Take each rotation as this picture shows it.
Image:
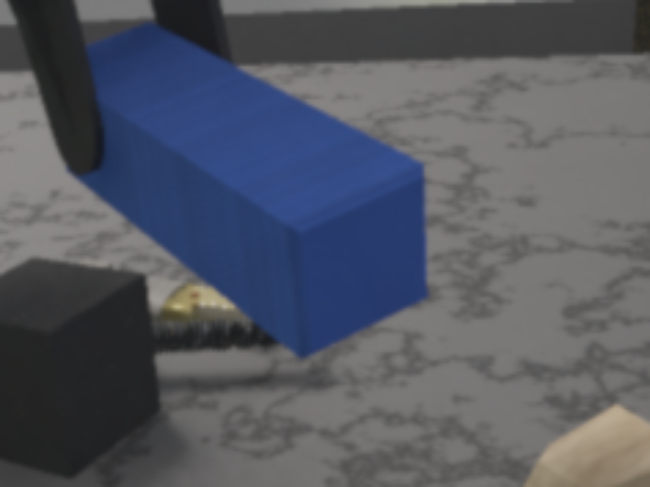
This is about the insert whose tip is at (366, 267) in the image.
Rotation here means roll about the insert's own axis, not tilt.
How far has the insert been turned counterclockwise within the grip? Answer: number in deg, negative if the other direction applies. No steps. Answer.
8.9
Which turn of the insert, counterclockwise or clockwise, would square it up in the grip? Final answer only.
Clockwise
